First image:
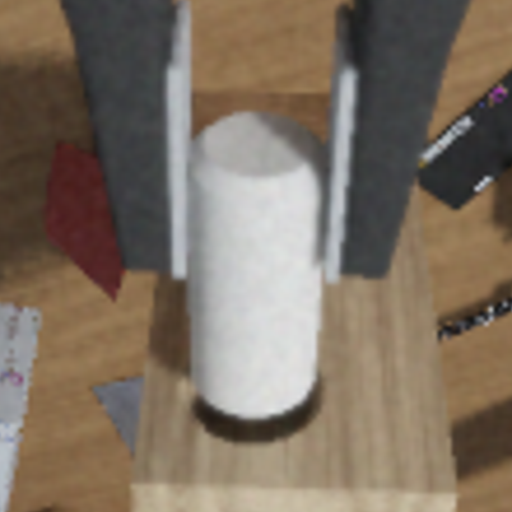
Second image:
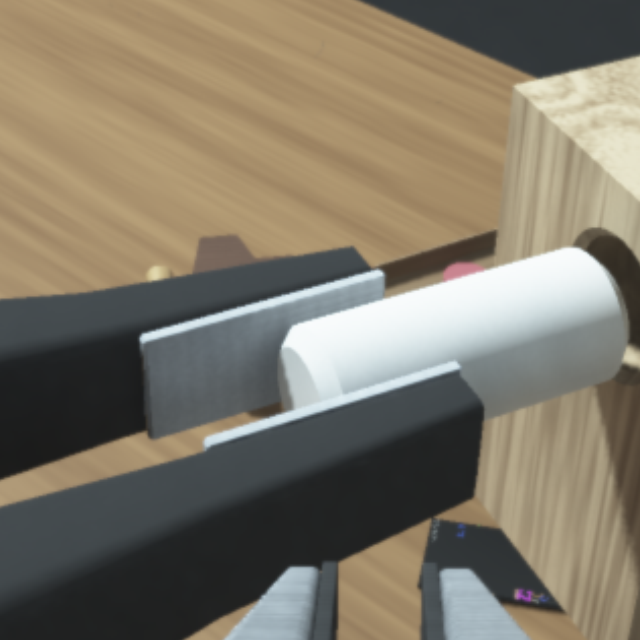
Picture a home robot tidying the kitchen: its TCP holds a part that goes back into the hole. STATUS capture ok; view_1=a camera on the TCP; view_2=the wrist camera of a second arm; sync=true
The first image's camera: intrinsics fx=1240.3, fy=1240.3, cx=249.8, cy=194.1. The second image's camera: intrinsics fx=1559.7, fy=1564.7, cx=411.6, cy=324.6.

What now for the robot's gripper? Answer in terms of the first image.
It's lined up and straight, so push it straight in.
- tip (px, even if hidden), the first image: (252, 378)
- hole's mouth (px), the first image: (252, 388)
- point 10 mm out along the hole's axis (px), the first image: (253, 338)
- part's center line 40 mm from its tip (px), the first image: (258, 150)
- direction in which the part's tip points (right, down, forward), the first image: [-0.02, 0.78, 0.63]
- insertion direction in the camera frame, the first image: [-0.02, 0.78, 0.63]
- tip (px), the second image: (598, 310)
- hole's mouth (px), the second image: (611, 306)
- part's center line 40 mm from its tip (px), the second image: (308, 399)
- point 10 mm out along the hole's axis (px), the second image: (543, 327)
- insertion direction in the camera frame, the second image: [0.88, -0.26, 0.40]
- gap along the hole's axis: 2.0 mm
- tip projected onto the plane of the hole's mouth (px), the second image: (611, 307)
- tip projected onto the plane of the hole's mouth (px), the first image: (252, 388)
